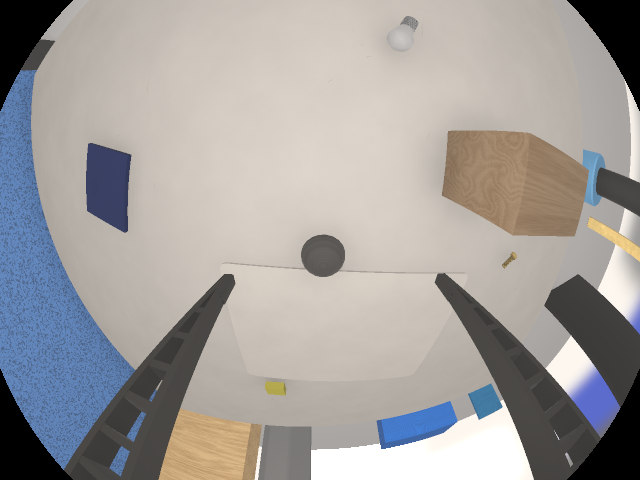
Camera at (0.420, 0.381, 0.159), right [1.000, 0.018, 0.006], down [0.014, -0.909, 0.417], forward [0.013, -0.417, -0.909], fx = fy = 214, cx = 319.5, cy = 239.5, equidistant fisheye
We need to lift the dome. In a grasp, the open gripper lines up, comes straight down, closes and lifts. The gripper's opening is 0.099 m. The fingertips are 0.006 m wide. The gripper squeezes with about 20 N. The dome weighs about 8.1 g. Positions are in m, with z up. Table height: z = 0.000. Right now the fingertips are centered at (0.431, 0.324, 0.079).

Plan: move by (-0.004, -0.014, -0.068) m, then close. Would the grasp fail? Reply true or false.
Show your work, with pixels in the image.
Open fingertips: (261, 244) and (387, 245)
Their height above the table: 0.012 m
Way in: clear.
The fingers overlap it by 0.002 m from their tips.
They only catch its edge, so the first finger pushes it aside.
Answer: true

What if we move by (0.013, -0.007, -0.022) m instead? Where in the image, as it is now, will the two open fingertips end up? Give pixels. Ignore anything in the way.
(271, 268) and (434, 267)
